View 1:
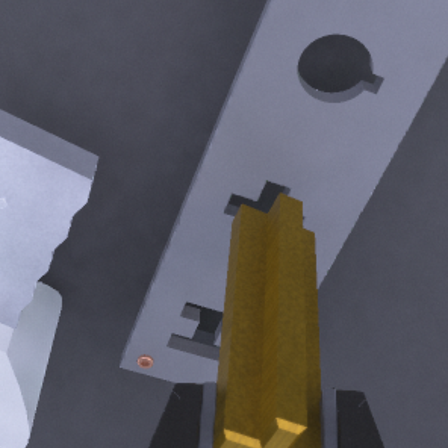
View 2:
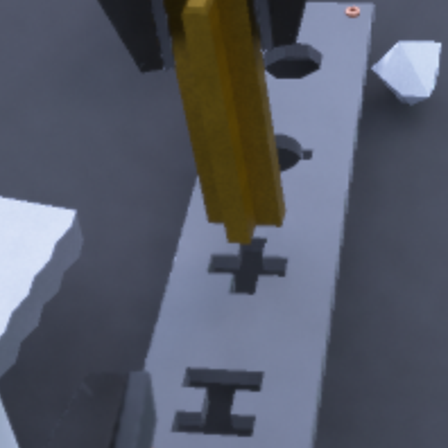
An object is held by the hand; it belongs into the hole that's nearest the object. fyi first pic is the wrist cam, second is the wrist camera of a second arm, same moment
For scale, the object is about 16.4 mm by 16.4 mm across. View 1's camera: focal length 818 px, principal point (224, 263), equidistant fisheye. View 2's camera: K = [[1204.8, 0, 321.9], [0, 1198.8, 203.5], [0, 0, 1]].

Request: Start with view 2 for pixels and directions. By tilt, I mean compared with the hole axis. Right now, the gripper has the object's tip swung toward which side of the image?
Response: Right
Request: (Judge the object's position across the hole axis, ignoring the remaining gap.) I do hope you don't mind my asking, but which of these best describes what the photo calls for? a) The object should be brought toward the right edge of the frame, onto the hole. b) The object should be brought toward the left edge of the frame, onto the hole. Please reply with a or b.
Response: b
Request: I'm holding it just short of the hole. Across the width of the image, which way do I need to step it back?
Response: To the left.
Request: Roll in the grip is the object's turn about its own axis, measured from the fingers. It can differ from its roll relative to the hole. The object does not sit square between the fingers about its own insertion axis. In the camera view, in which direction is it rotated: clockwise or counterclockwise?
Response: Clockwise
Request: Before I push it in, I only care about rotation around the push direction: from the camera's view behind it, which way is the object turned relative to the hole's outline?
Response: Clockwise
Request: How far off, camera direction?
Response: 4.5 mm too far from the camera.
